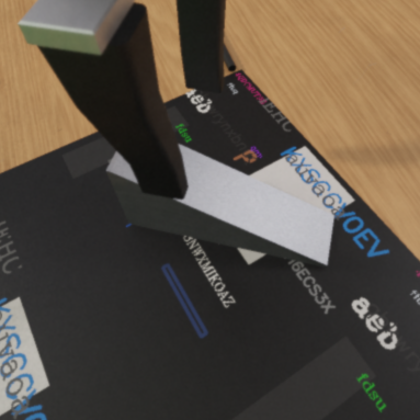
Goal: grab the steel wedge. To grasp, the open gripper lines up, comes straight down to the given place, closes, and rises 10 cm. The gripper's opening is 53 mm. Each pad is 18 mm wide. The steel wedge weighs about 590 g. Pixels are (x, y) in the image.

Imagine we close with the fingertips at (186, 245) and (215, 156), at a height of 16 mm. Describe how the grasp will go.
It's held firmly, and lifts cleanly.
